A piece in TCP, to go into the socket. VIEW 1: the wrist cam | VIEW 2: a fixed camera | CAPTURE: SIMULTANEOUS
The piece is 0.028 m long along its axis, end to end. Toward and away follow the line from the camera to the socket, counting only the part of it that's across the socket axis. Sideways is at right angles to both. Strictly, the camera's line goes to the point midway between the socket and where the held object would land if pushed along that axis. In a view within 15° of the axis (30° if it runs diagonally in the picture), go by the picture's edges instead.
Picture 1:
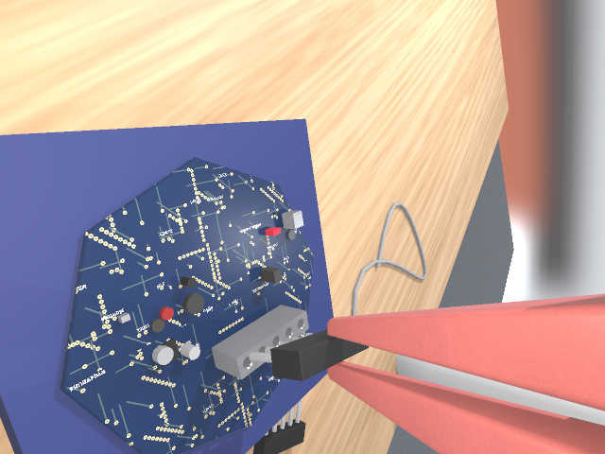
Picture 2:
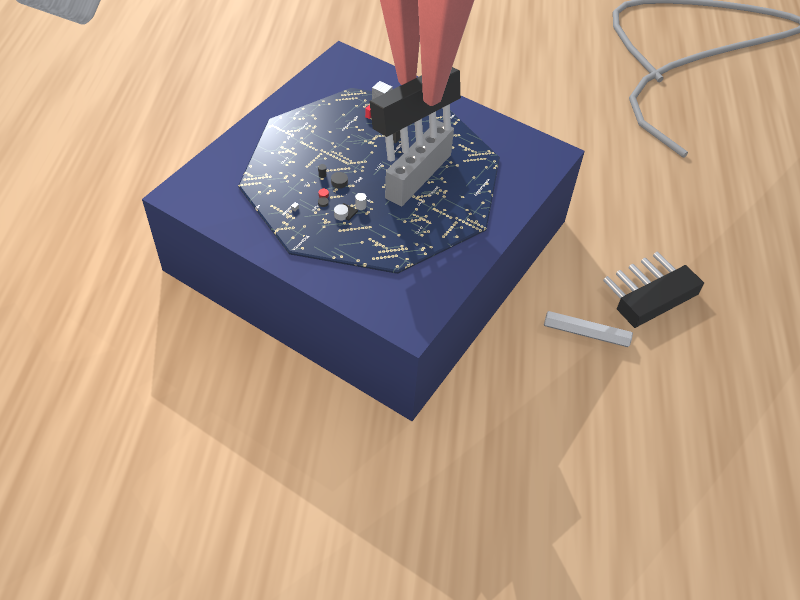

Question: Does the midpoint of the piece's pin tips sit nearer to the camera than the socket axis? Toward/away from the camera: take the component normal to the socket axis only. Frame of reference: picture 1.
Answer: Yes

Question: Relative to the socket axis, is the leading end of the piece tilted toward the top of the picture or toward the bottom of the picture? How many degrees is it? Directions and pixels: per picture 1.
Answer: Down, 10°

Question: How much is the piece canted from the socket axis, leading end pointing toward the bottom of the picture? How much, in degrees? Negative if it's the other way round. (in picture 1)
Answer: +10

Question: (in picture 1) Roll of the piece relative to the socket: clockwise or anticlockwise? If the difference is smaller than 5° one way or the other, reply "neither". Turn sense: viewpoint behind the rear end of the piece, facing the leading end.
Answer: Clockwise
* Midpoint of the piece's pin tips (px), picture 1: [281, 345]
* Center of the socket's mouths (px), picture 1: [276, 341]
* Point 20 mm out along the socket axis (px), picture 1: [314, 354]
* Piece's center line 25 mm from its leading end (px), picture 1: [331, 348]
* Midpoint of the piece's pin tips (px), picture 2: [419, 143]
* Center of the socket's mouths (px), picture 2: [420, 149]
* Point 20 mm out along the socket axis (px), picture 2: [423, 112]
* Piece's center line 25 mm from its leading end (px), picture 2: [415, 91]
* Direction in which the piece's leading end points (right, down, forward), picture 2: [0.08, 0.73, 0.68]
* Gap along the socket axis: 4.0 mm
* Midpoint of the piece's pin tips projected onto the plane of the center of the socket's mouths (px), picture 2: [419, 150]
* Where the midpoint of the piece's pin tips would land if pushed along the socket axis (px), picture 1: [274, 343]

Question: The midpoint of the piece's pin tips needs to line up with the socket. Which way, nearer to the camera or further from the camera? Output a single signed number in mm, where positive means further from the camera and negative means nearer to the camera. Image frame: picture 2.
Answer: +0.9

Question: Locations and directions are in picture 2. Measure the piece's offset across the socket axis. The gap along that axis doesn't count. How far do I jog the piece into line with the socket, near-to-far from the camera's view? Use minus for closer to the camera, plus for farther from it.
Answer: +0.9 mm
